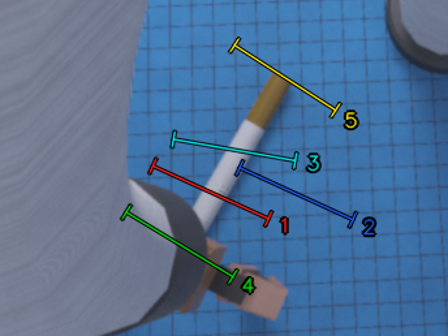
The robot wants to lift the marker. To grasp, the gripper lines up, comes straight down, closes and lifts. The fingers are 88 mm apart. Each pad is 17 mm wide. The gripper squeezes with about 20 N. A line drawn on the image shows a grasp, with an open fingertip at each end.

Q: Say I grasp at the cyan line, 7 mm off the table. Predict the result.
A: It's held firmly, and lifts cleanly.
